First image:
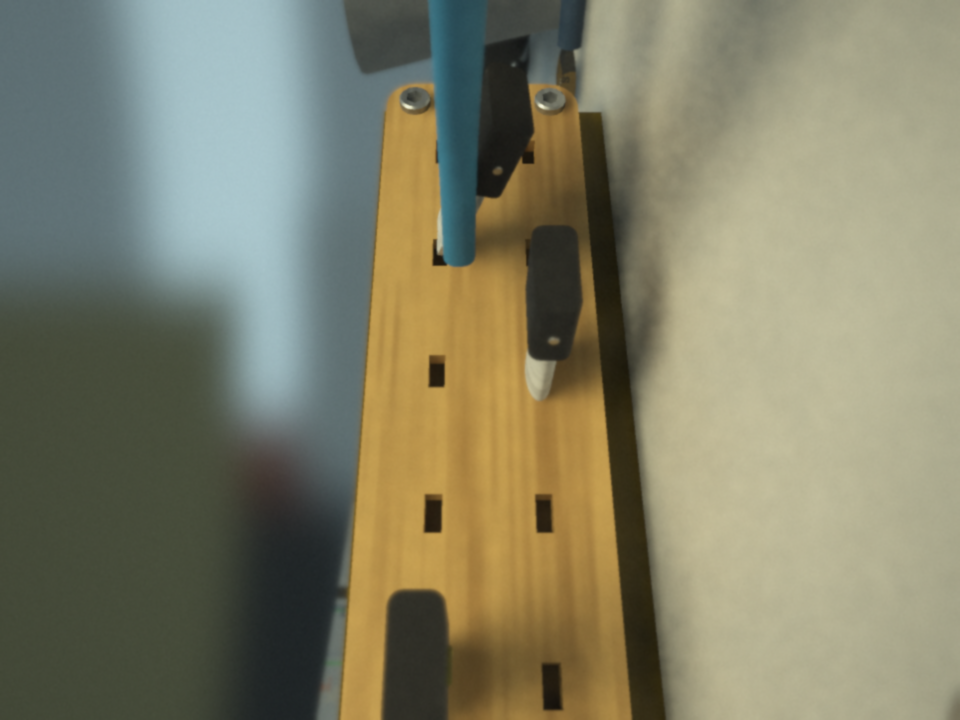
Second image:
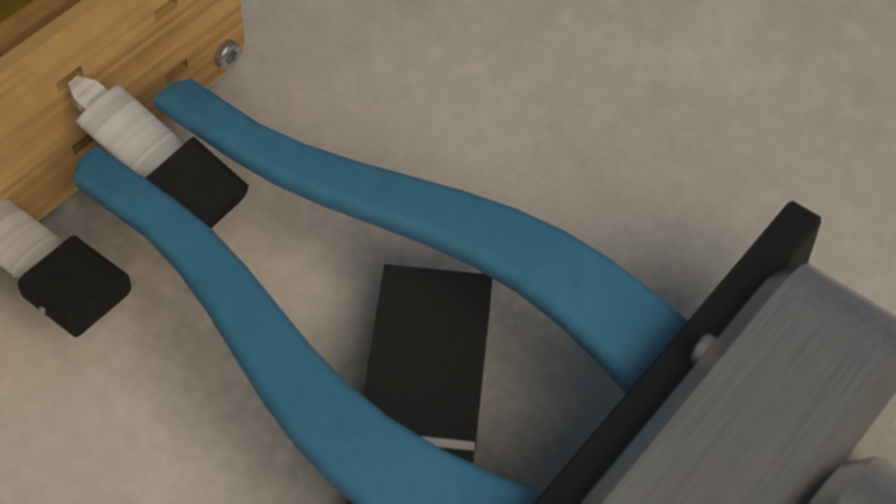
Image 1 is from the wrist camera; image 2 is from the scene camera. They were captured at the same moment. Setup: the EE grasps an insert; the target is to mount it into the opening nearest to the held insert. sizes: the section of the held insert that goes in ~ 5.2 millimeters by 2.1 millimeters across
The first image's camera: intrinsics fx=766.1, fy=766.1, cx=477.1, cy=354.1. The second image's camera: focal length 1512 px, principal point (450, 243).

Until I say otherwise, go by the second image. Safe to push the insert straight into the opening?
Not yet. Swing the insert's back end 7° toward the top of the picture and 16° toward the viewer, pivoting on its tip. Twist it 3° clockwise, as seen from its back end. Then push it straight in.
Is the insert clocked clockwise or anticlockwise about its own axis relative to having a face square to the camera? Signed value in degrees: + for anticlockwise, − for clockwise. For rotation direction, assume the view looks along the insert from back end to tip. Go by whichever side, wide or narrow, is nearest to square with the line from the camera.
-21
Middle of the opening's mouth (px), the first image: (439, 252)
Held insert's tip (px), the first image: (439, 249)
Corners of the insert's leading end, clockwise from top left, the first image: (436, 244), (441, 245), (442, 255), (437, 254)
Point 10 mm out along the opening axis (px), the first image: (437, 215)
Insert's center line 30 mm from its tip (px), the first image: (499, 122)
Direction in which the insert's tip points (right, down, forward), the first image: [-0.31, 0.47, 0.82]
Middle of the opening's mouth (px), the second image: (69, 79)
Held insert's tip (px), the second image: (72, 80)
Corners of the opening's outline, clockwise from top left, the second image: (55, 83), (81, 65), (83, 75), (58, 94)
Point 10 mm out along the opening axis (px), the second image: (110, 107)
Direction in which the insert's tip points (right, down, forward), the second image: [-0.75, -0.66, 0.09]
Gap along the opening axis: 0.6 mm
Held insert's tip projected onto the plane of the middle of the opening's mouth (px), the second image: (69, 79)
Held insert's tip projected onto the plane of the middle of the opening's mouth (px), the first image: (439, 252)
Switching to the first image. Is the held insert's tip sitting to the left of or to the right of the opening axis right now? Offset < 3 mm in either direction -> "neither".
neither
